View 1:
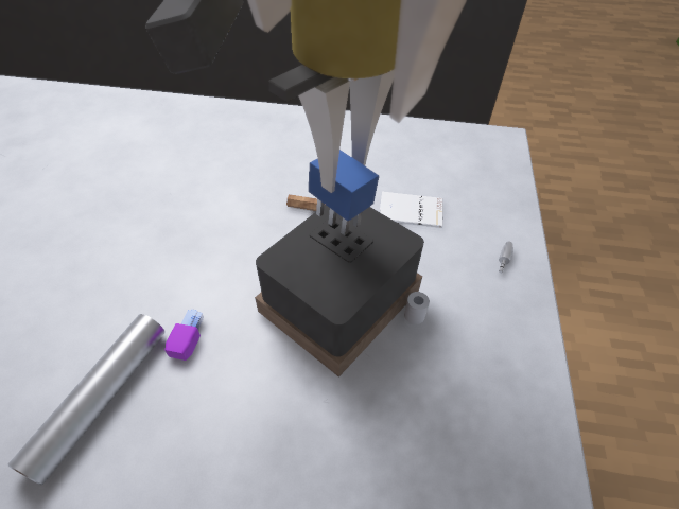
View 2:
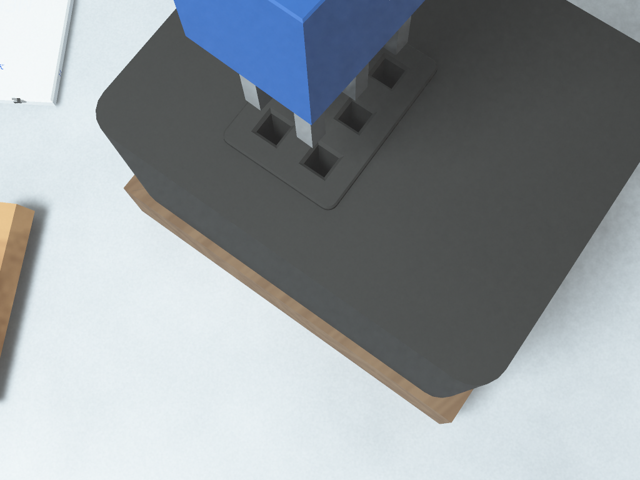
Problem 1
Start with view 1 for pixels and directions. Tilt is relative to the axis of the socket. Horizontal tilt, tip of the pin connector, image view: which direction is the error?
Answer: Left
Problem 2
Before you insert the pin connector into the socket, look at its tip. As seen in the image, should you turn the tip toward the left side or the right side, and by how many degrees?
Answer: The right side, 4 degrees
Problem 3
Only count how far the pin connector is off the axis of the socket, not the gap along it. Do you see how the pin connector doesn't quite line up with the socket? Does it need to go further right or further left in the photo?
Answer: It needs to go further right.
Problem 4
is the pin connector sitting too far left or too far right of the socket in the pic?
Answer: too far left
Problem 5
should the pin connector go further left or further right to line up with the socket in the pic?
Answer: further right
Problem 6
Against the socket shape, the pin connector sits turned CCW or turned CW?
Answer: CW
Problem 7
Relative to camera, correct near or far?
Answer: Near
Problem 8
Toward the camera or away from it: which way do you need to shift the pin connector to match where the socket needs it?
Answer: Toward
